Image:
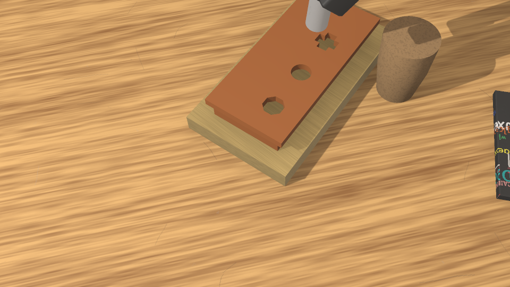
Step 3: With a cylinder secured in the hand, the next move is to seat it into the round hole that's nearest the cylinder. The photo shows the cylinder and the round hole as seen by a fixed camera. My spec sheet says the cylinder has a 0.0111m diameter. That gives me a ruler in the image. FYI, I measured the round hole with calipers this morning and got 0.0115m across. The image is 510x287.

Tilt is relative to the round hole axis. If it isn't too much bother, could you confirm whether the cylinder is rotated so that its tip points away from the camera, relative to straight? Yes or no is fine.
Yes

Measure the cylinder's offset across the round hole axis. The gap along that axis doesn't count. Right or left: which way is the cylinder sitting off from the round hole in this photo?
right

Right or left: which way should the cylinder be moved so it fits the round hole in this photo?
left

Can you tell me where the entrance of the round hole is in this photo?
[301, 72]

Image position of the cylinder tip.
[316, 22]

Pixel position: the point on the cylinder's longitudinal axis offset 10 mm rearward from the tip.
[319, 10]

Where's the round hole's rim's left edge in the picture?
[290, 71]

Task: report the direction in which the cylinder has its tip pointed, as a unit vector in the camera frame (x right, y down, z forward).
[-0.02, 0.40, 0.92]

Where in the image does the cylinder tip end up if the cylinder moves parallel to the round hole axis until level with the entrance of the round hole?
[311, 70]

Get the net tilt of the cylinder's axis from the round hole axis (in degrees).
8
